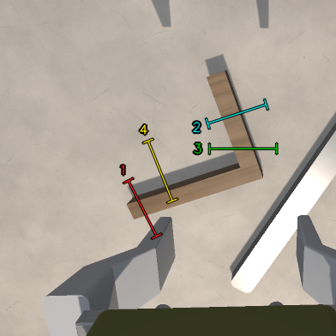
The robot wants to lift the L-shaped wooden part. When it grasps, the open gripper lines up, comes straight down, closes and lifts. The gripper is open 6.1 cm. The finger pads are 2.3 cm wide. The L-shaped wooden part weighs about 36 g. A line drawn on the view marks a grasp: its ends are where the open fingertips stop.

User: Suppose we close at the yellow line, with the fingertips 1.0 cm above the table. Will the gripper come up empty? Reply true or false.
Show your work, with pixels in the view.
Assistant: Open fingertips: (148, 141) and (172, 200)
Way in: a finger hits the L-shaped wooden part at (159, 211).
Answer: true
